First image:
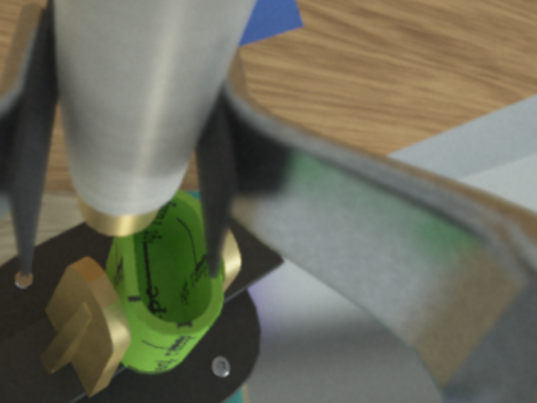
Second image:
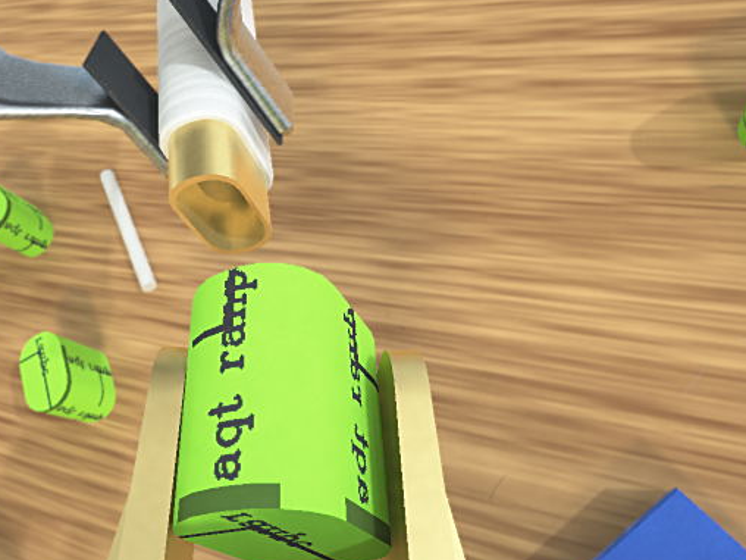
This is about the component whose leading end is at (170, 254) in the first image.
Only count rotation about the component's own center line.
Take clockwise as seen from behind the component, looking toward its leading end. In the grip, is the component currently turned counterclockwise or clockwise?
counterclockwise
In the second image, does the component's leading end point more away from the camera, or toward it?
away
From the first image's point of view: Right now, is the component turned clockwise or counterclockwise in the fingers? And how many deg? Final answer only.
clockwise, 27°
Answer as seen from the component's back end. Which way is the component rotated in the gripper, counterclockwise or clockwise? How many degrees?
counterclockwise, 27°
